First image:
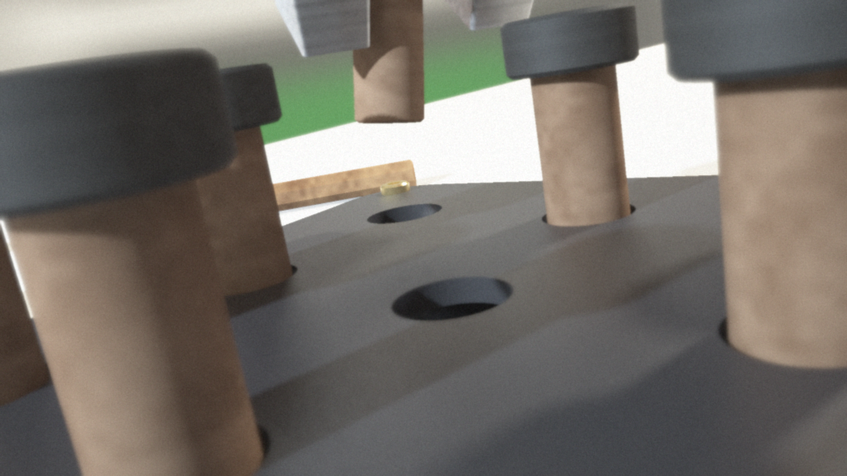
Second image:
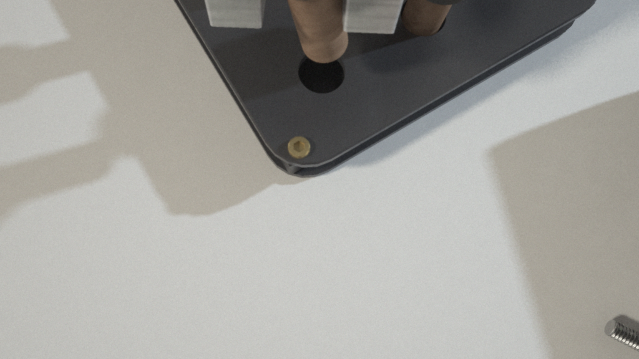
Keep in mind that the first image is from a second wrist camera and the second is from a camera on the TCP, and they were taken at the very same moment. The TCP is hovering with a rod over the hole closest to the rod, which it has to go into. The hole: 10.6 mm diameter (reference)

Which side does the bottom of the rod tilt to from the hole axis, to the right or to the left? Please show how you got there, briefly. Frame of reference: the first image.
Bottom at (389, 122)
10 mm back along its center line: (388, 45)
If it were straight, that would be at (376, 45)
The difference has a component of 11.6 px to the right
At about 7.7 px/mm, that's 11.6 / 7.7 = 1.5 mm
Its top leans asin(1.5 / 10) = 9° that way, so its bottom points to the left
So: left
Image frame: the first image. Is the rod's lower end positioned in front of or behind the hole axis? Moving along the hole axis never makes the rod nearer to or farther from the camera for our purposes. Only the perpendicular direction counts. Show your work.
The first image: bottom at (389, 122), hole at (404, 213)
The second image: bottom at (325, 42), hole at (321, 71)
Let g be the gap along the axis, d the offset away from the first image's camera, and s the offset to the right in the first image
s ≈ 0.2 mm
In the first image it looks 12.2 mm out along the axis: 0.98 g + 0.2 d = 12.2
In the second image it looks 5.7 mm out along the axis: 0.4 g - 0.9 d + 0.18 s = 5.7
Solving: g = 12.6 mm, d = -0.7 mm
So: in front
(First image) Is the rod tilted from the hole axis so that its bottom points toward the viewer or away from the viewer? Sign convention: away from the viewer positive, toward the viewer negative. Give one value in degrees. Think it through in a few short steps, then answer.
If it were straight, the rod would be seen about 86° from end-on
It's seen about 88° from end-on
Its top leans 88 - 86 = 2° away from the viewer, so its bottom points toward the viewer
So: -2
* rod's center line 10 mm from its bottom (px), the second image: (319, 16)
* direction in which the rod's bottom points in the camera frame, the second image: [0.11, 0.21, 0.97]
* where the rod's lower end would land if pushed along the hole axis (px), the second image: (321, 68)
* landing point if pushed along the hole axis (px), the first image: (405, 214)
